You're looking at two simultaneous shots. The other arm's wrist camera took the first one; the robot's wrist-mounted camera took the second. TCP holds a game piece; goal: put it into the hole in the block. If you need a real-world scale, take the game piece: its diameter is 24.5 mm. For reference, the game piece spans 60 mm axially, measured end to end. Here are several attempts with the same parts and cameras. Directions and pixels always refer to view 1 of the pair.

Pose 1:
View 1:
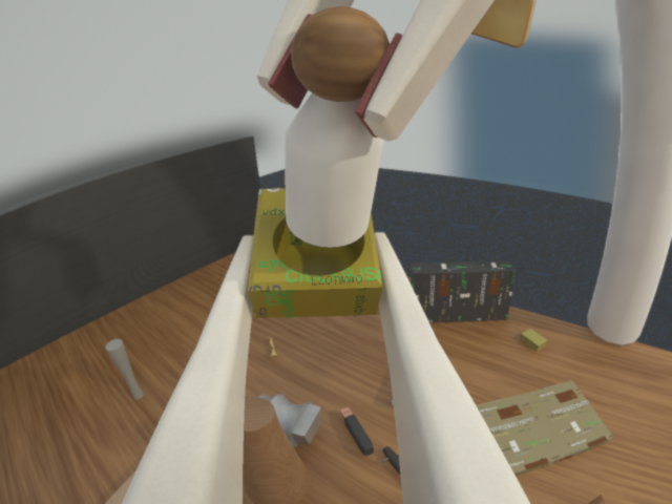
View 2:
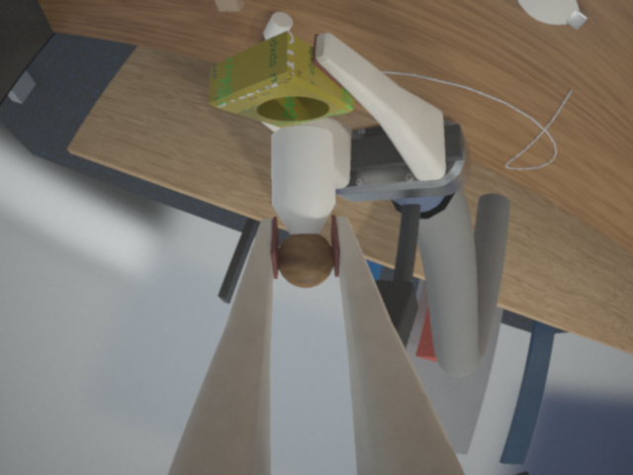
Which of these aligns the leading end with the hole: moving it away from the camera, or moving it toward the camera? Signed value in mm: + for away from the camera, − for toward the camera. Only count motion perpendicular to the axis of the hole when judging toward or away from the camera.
2

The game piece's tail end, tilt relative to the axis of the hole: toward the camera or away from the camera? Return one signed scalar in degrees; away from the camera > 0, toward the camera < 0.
3

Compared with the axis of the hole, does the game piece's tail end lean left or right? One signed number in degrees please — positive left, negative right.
-3
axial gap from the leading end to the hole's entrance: 11 mm

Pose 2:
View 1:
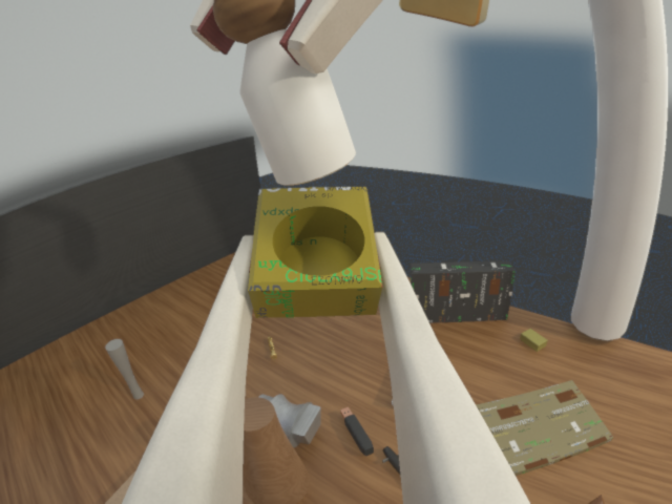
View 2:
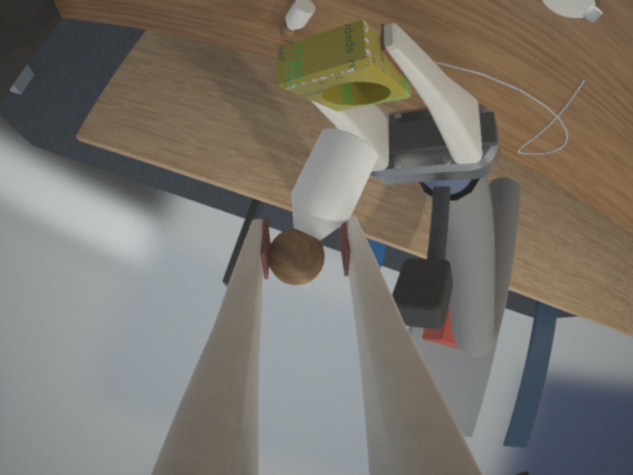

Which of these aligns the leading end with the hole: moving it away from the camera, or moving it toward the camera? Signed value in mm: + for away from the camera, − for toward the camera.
-7

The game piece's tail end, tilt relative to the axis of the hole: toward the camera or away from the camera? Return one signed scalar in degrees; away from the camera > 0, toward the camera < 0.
21

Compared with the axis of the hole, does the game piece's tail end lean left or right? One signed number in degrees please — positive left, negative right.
19
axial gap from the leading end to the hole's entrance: 23 mm

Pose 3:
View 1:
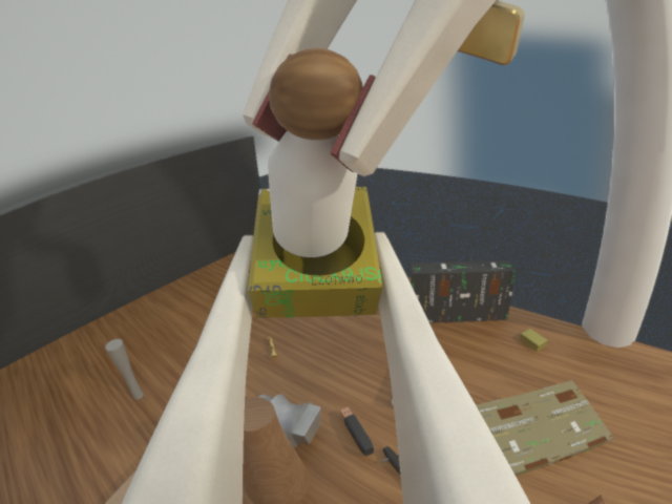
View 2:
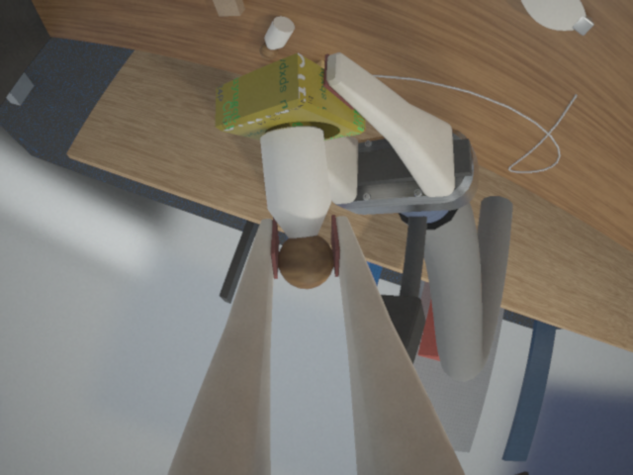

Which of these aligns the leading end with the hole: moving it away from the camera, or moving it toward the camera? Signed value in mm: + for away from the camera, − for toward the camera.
-4

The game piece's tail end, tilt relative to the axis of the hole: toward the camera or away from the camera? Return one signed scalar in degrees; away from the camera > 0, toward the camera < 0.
-4

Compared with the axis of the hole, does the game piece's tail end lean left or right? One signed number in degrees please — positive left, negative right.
-3
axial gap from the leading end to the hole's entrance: 1 mm

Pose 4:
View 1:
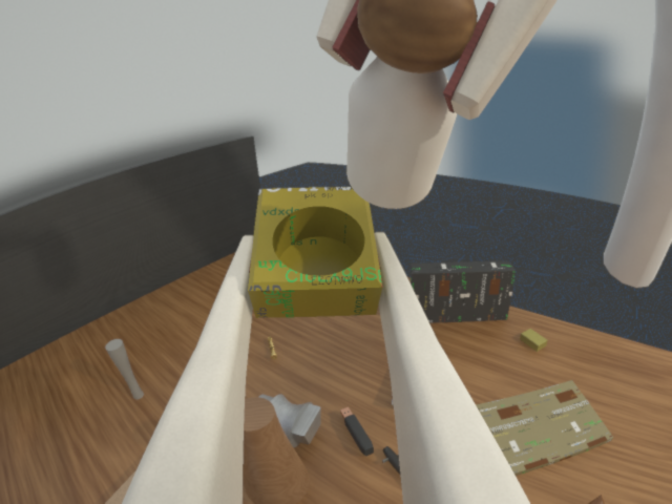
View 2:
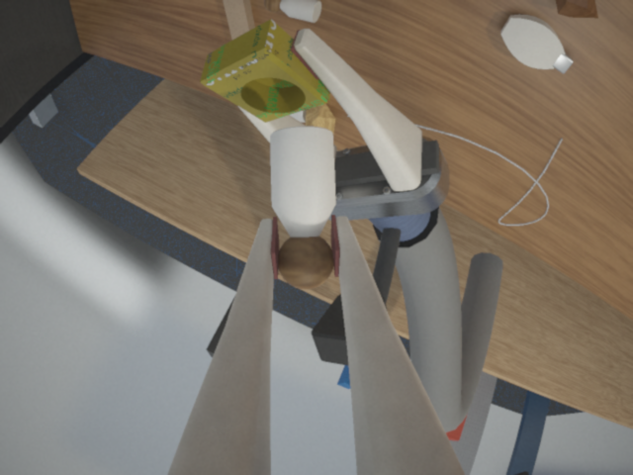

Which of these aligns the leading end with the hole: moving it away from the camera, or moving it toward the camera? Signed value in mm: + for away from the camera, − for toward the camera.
-4

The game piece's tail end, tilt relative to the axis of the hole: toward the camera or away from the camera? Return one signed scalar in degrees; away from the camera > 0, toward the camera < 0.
-15

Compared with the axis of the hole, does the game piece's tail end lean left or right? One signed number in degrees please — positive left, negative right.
1
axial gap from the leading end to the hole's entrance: 26 mm

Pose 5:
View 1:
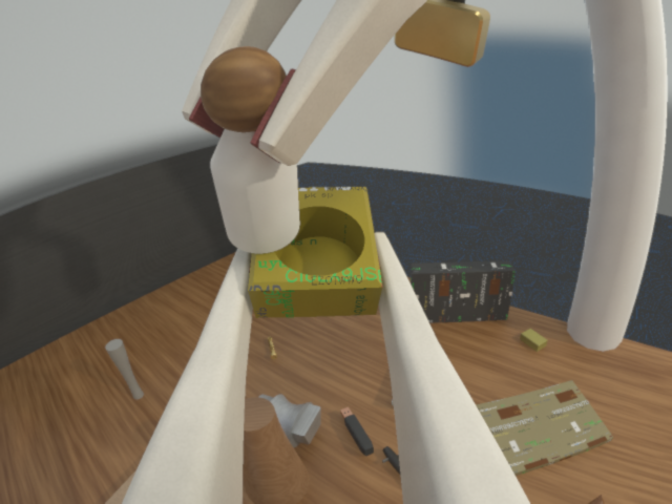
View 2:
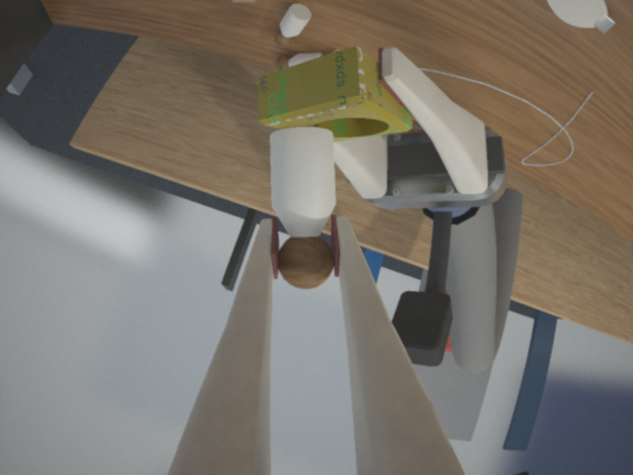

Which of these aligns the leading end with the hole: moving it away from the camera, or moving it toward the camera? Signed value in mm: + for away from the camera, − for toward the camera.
-7

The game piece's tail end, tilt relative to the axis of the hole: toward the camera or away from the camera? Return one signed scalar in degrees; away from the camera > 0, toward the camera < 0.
0

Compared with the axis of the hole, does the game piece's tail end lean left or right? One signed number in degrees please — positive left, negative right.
0
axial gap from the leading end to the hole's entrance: 0 mm

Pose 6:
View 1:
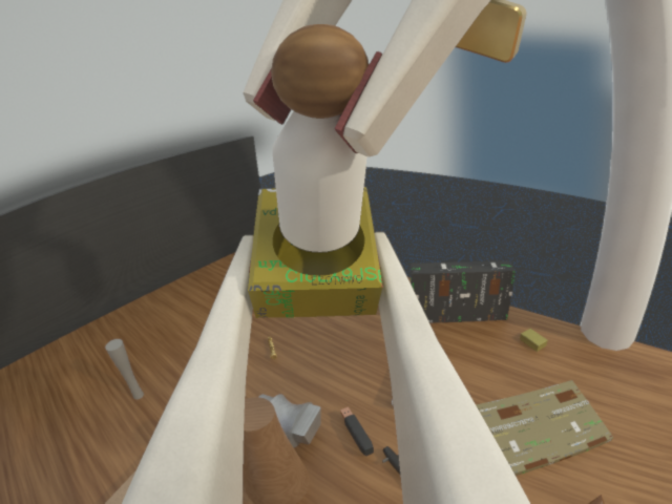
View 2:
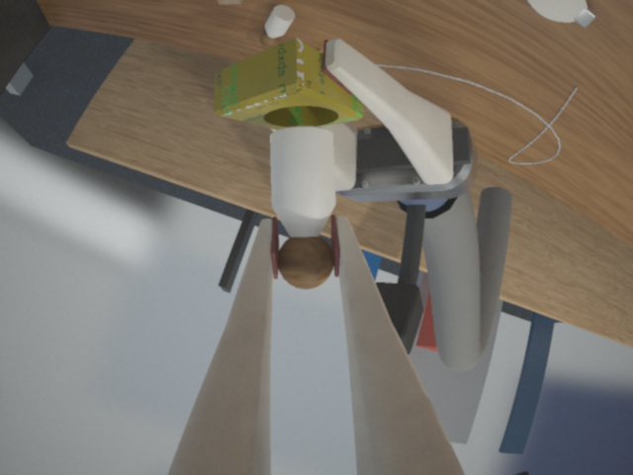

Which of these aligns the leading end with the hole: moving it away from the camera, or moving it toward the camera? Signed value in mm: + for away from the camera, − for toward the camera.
-1

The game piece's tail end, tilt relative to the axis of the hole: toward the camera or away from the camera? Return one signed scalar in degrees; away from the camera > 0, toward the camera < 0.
0

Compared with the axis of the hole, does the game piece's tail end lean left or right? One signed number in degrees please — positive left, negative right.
0
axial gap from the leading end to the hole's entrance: 7 mm
